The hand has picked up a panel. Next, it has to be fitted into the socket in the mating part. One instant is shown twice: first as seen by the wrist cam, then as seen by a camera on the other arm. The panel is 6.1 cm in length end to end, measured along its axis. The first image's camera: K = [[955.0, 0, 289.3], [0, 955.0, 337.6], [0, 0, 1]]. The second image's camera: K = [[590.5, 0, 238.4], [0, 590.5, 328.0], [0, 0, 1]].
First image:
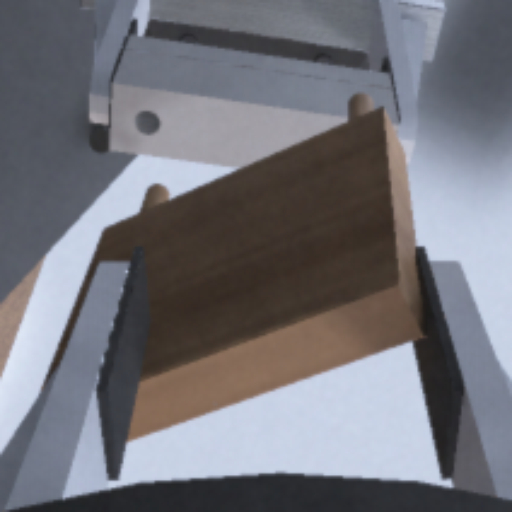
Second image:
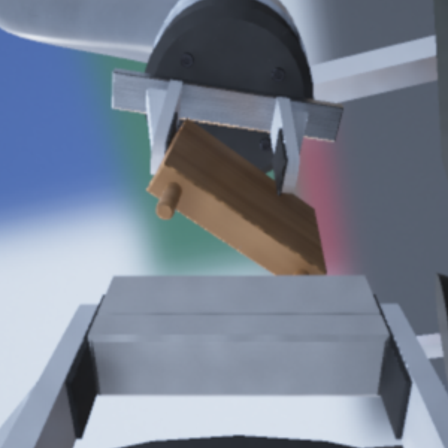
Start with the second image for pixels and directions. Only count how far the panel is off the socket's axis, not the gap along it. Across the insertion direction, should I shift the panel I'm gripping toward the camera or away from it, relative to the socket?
I should shift it away from the camera.
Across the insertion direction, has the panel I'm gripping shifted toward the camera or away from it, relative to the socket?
It has shifted toward the camera.
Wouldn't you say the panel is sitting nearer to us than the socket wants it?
Yes
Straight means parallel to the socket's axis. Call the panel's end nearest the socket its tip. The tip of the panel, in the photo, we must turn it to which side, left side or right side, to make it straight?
right
